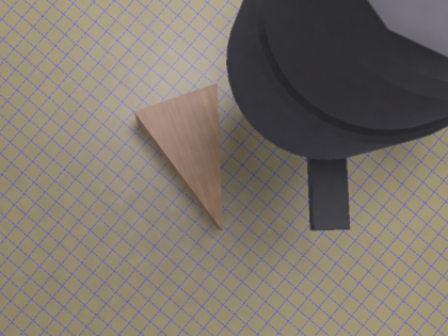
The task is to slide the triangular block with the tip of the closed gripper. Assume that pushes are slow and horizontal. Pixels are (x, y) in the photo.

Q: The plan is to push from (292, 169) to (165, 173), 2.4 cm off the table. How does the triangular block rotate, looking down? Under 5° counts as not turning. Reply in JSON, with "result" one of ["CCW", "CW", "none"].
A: {"result": "CW"}
